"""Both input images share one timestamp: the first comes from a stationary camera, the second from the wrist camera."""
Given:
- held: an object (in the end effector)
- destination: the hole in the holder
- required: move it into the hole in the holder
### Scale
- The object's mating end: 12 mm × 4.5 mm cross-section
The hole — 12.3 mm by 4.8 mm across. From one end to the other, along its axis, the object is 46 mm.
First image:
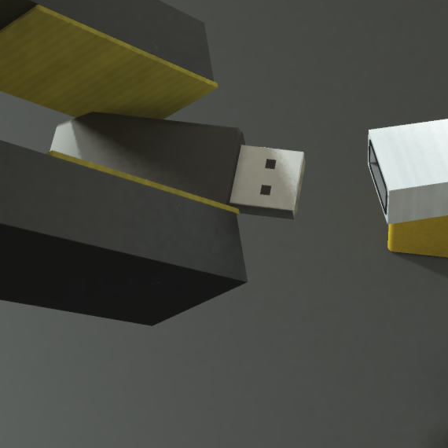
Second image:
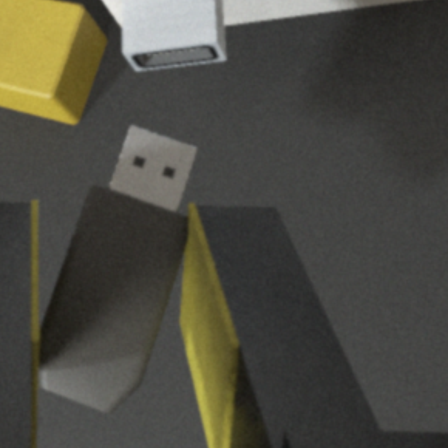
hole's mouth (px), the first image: (377, 176)
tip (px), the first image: (299, 185)
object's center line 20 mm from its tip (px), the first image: (192, 173)
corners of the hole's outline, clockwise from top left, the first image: (370, 144), (386, 190), (385, 209), (370, 163)
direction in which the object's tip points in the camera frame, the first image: [0.99, 0.11, -0.06]
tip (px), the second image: (163, 139)
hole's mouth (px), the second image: (174, 56)
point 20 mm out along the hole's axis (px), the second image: (179, 167)
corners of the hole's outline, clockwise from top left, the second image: (136, 56), (207, 47), (213, 57), (143, 66)
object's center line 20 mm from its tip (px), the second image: (126, 248)
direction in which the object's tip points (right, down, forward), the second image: [0.35, -0.91, 0.23]
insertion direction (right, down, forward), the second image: [0.03, -0.93, 0.36]
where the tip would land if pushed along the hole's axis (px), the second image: (160, 64)
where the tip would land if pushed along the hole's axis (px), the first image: (373, 175)
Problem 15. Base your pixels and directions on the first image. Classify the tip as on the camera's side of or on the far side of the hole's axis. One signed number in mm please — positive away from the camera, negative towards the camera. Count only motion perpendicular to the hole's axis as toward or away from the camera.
4.1
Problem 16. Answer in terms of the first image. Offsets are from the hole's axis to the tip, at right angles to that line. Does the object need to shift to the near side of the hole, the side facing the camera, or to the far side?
near
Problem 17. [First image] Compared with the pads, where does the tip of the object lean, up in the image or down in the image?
down
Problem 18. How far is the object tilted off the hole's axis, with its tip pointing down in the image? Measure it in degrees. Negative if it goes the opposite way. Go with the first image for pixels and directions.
15
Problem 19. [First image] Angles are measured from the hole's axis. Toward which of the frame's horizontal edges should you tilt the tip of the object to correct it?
Toward the top edge
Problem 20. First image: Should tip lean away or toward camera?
away
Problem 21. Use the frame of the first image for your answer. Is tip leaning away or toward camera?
toward
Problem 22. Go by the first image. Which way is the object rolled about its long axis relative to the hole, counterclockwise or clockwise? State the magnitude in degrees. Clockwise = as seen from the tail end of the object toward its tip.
21° clockwise
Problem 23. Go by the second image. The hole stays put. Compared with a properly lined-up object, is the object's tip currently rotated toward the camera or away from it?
The tip is rotated 4° toward the camera.
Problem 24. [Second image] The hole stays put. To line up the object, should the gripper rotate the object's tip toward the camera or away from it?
Rotate the tip 4° away from the camera.
